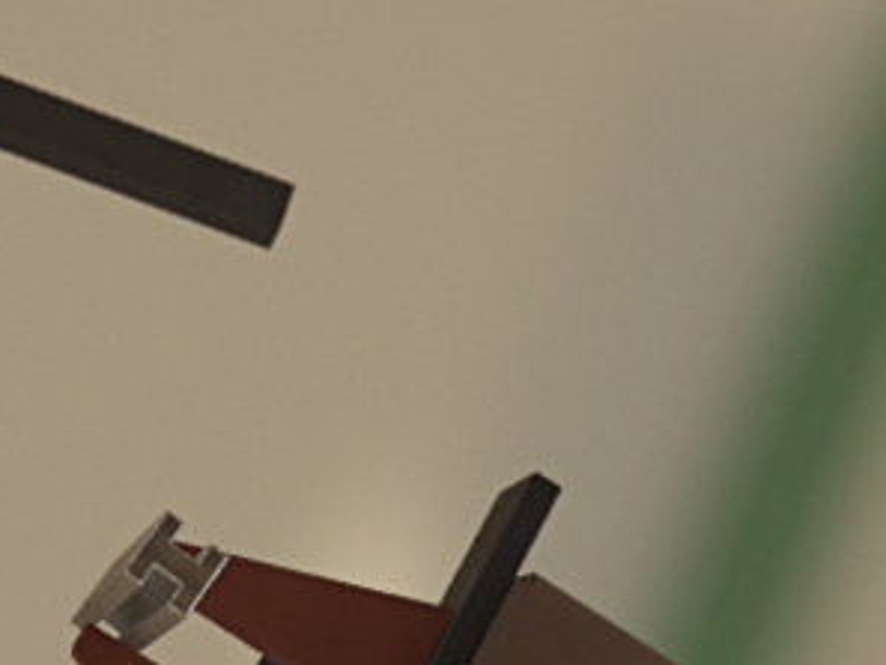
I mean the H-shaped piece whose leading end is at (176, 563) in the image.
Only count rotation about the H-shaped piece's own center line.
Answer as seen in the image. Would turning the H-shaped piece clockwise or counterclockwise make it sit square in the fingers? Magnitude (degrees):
5 deg counterclockwise
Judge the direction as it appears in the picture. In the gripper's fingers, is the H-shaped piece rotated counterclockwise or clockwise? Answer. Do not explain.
clockwise
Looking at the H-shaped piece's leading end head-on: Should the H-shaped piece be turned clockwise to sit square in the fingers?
no
